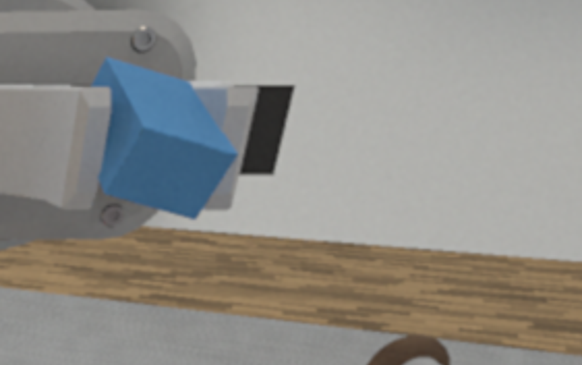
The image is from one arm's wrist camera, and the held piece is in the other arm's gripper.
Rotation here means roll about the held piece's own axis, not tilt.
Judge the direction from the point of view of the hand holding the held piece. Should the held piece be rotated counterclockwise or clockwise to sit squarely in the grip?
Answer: Clockwise
